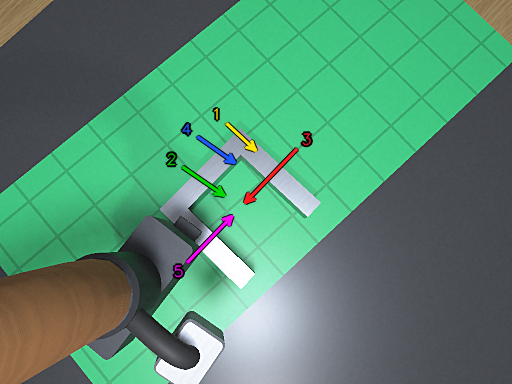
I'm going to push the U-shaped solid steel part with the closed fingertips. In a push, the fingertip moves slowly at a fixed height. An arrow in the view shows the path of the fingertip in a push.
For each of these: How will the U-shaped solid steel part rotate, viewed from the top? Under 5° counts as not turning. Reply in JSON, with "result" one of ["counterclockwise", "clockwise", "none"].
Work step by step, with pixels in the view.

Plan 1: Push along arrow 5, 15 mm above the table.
Center of mass: (232, 199)
Path: (188, 261) to (231, 216)
Looking along the push, its line passes 13 mm right of the center of mass.
Pushing on the right turns it counterclockwise.
Answer: {"result": "counterclockwise"}
